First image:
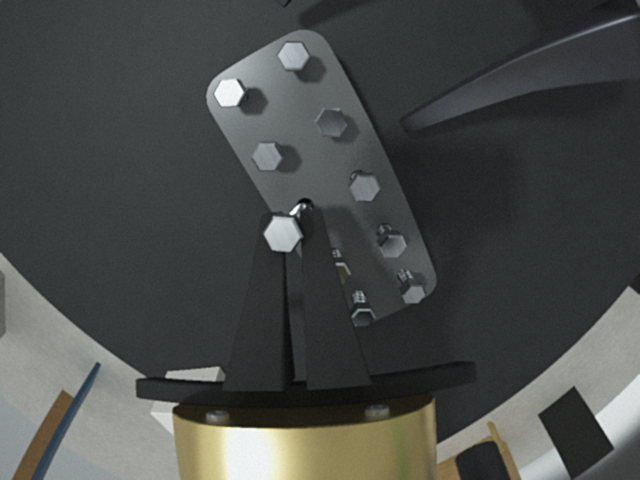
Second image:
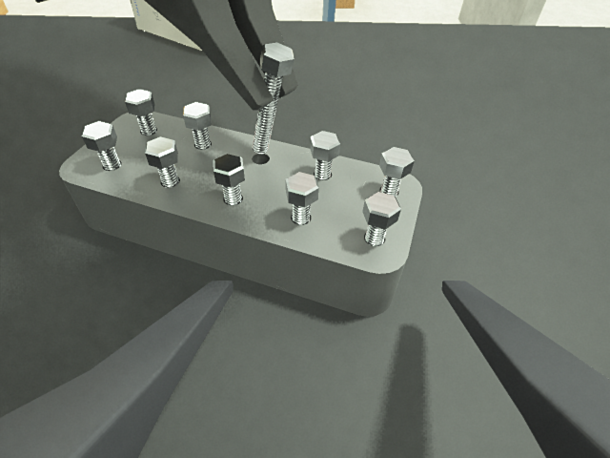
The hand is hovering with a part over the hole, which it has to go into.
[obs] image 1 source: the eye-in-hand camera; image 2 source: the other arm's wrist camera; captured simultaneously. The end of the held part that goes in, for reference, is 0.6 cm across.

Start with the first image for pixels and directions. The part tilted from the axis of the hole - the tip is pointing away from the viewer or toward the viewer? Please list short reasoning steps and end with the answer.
Tip at (304, 210)
30 mm back along its center line: (288, 227)
If it were straight, that would be at (302, 244)
The difference has a component of 14.9 px toward the viewer
At about 3.17 px/mm, that's 14.9 / 3.17 = 4.7 mm
Its back end leans asin(4.7 / 30) = 9° that way, so its tip points away from the viewer
Final answer: Away
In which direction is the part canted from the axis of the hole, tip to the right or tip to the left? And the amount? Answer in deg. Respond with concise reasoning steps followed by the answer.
Tip at (304, 210)
30 mm back along its center line: (288, 227)
If it were straight, that would be at (302, 244)
The difference has a component of 14.1 px to the left
At about 3.47 px/mm, that's 14.1 / 3.47 = 4.1 mm
Its back end leans asin(4.1 / 30) = 8° that way, so its tip points to the right
Final answer: Right, 8 degrees
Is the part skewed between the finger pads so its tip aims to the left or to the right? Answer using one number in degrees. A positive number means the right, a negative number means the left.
+7
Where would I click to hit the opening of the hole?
(305, 205)
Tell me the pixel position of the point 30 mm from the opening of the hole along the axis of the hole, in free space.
(303, 237)
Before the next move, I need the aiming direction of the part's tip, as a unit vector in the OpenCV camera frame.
[0.10, -0.26, 0.96]
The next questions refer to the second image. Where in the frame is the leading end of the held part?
(259, 149)
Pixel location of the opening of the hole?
(260, 158)
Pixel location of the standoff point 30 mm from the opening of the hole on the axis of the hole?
(255, 86)
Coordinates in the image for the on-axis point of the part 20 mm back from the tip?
(268, 104)
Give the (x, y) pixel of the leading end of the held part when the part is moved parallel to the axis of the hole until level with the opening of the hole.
(260, 157)
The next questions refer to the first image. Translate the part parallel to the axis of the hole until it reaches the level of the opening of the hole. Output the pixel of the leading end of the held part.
(304, 207)
